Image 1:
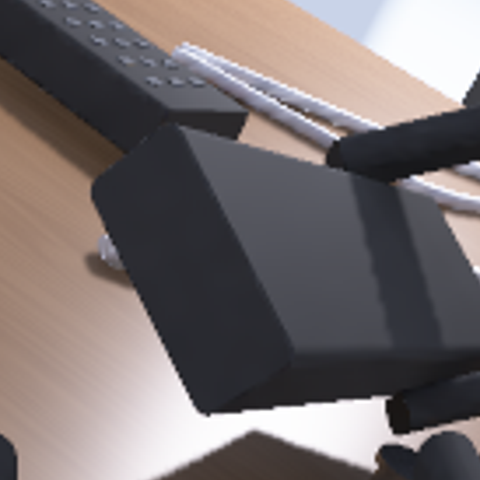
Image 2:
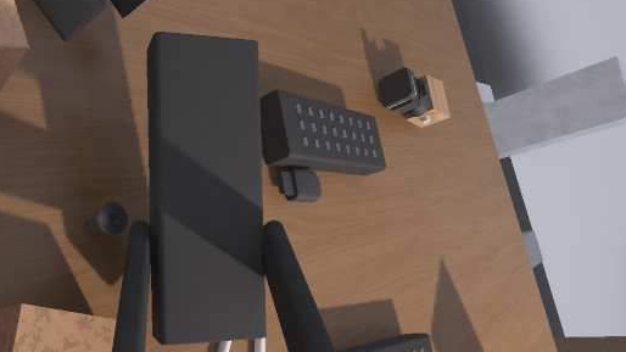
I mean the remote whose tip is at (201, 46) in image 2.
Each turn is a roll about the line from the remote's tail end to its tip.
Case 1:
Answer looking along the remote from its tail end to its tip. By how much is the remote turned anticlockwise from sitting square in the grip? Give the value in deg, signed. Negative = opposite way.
-13
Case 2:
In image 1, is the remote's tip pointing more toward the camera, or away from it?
Toward
